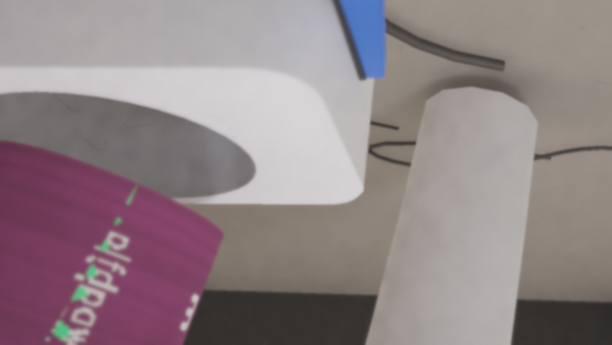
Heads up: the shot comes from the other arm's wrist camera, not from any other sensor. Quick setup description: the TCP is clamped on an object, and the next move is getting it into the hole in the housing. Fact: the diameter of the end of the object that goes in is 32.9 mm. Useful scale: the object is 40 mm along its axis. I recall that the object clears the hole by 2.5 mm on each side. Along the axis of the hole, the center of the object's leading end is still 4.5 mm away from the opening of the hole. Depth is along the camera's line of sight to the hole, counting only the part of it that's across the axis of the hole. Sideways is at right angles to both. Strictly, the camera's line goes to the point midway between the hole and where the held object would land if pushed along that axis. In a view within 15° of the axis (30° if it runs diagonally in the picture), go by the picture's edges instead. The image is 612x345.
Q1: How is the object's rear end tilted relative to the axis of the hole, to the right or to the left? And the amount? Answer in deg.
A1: left, 13°
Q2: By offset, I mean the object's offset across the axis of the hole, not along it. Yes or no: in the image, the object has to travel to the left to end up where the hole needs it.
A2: Yes
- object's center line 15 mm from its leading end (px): [53, 298]
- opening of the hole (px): [118, 154]
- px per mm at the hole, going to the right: 7.9
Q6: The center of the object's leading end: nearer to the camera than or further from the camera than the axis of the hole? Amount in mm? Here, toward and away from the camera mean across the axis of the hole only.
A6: further, 4.5 mm
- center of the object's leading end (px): [115, 195]
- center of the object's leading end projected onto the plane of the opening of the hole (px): [123, 166]
